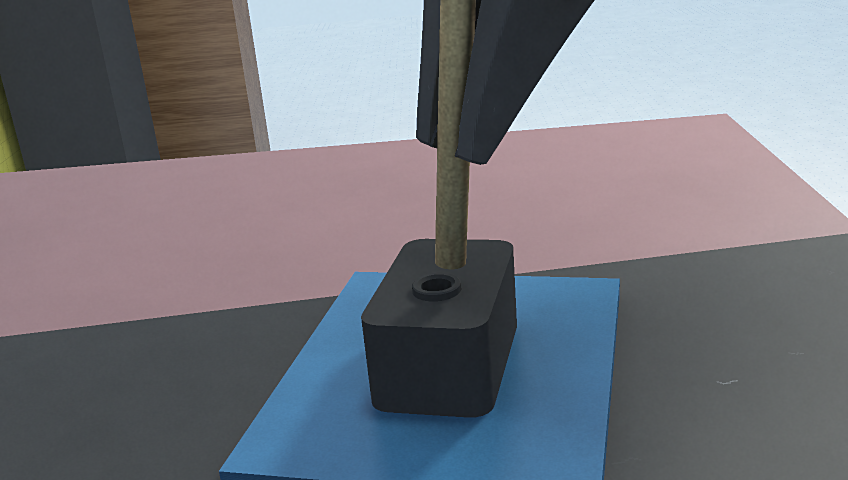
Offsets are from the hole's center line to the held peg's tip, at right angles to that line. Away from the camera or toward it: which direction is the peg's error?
Toward the camera.
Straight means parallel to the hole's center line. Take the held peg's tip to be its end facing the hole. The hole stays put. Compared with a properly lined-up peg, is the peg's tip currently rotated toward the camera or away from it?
The tip is rotated 3° away from the camera.
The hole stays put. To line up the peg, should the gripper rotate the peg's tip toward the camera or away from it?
Rotate the tip 3° toward the camera.
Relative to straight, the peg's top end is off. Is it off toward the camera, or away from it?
toward
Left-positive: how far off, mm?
-4.9 mm
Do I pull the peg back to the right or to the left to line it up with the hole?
left
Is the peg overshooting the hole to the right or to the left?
right
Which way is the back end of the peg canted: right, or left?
It's canted right.
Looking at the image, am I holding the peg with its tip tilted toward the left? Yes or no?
Yes
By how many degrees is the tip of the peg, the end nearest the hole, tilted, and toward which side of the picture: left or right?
5° to the left
